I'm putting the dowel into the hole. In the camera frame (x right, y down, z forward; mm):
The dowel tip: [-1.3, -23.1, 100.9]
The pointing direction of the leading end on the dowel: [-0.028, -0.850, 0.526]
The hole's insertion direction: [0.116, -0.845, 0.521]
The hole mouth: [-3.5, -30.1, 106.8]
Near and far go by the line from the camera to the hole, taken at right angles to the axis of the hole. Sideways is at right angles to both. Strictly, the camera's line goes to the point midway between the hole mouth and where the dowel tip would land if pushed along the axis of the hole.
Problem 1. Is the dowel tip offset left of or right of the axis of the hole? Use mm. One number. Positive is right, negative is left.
3
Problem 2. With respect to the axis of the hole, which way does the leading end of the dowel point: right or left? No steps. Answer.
left
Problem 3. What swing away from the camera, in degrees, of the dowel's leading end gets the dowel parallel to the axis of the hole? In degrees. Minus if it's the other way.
-1
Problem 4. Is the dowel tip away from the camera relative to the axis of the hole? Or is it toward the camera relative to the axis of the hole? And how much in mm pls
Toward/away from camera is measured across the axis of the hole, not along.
toward, 2 mm
